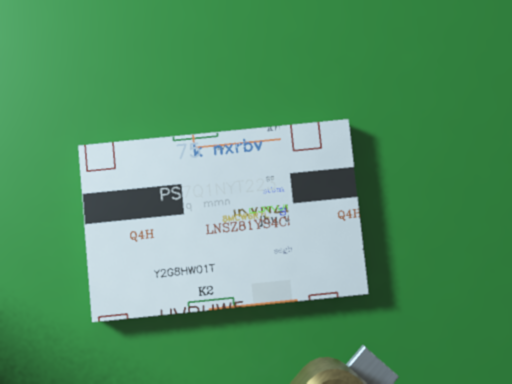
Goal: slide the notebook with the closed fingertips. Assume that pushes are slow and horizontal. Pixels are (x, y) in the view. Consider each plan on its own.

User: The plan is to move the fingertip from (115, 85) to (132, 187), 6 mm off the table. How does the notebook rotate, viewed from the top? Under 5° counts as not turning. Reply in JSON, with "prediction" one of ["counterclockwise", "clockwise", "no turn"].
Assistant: {"prediction": "counterclockwise"}

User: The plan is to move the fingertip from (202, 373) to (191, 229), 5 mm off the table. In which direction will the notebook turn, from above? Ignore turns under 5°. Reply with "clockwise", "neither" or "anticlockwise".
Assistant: clockwise

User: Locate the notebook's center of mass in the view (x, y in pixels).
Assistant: (222, 219)

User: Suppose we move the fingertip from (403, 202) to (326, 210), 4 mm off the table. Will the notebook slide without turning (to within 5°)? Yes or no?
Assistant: Yes

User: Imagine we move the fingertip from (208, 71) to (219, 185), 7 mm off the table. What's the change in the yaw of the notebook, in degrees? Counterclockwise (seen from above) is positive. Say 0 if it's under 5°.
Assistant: 0

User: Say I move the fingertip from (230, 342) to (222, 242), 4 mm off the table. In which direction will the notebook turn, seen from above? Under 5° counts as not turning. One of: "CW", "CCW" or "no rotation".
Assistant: no rotation

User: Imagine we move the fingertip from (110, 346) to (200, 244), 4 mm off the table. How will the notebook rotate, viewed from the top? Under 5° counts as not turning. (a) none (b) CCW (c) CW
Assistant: c

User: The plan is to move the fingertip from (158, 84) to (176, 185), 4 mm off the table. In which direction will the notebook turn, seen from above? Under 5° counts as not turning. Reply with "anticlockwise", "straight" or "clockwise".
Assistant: anticlockwise

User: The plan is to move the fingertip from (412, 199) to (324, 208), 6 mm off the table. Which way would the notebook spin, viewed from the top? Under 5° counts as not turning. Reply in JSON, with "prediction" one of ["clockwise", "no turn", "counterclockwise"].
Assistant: {"prediction": "no turn"}
